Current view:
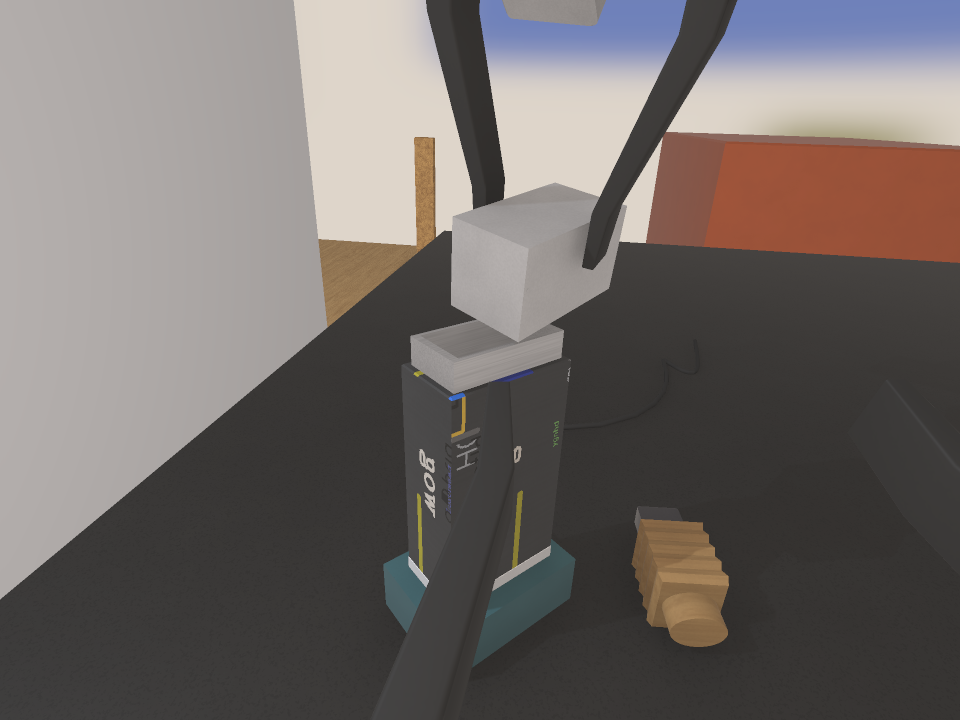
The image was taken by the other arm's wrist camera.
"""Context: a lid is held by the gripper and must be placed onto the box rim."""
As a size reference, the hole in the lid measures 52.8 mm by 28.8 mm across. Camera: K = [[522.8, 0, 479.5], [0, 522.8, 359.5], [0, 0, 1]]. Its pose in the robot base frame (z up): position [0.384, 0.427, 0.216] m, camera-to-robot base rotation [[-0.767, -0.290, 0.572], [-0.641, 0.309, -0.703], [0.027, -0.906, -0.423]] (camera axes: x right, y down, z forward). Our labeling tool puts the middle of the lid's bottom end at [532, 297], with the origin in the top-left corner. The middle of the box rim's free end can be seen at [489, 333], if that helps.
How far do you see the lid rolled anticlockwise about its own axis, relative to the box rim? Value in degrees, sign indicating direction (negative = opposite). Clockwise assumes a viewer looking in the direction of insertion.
9.1
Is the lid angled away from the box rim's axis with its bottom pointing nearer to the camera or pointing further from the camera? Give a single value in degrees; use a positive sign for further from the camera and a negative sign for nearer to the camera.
11.4
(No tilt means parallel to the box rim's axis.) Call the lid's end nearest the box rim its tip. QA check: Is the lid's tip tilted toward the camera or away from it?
The tip is tilted 11.4° away from the camera.
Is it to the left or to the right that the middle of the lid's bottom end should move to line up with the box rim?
left
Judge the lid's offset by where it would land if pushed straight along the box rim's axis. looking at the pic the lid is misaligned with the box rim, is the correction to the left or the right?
to the left
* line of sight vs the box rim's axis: 67.9°
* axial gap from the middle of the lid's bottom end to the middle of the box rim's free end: 10.0 mm
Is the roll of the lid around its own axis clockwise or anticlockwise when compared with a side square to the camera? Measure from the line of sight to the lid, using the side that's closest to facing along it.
clockwise
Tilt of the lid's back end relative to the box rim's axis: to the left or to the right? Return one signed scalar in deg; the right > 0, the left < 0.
2.1
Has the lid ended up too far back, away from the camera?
Yes
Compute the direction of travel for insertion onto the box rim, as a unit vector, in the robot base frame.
[0.00, 0.00, -1.00]
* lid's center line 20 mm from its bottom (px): [538, 249]
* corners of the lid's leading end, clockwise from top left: [450, 305], [544, 261], [608, 289], [518, 343]
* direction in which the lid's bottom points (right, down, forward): [-0.05, 0.80, 0.60]
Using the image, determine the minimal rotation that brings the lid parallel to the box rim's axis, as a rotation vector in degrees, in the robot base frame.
[8, 8, 0]
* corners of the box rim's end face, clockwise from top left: [410, 335], [516, 309], [564, 330], [453, 362]
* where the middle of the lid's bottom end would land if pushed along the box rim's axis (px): [531, 320]
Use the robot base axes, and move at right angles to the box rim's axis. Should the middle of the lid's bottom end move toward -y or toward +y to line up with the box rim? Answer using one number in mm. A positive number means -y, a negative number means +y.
-21.9
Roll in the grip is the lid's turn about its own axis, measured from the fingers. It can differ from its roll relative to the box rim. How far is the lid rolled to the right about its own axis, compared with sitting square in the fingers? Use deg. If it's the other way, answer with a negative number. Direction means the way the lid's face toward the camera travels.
-15.5
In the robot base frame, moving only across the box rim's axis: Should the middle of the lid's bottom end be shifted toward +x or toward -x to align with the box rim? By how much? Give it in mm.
4.1 mm +x
